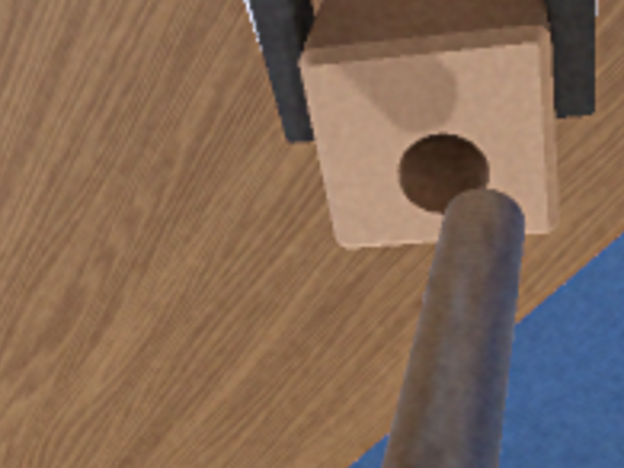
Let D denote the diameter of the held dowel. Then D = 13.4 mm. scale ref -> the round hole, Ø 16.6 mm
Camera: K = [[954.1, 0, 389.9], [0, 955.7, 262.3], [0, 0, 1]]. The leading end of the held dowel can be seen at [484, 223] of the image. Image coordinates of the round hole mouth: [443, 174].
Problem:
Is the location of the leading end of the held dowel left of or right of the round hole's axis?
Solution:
right
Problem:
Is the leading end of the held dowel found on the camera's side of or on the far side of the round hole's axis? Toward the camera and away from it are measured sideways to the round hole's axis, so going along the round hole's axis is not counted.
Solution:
camera's side
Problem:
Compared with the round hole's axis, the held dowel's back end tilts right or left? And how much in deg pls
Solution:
left, 6.0 deg
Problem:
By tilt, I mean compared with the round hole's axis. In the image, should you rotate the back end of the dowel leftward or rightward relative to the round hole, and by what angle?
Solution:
Rightward, 6.0°
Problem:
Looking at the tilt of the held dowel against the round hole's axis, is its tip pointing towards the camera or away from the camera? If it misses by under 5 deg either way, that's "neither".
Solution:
neither
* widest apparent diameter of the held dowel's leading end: 82 px
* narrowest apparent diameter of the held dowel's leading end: 69 px
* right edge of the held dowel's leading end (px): [525, 226]
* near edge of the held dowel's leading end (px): [485, 188]
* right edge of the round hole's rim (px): [489, 175]
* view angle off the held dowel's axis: 32.7 deg
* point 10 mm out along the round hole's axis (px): [442, 204]
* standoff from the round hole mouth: 17.8 mm
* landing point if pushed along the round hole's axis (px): [483, 169]
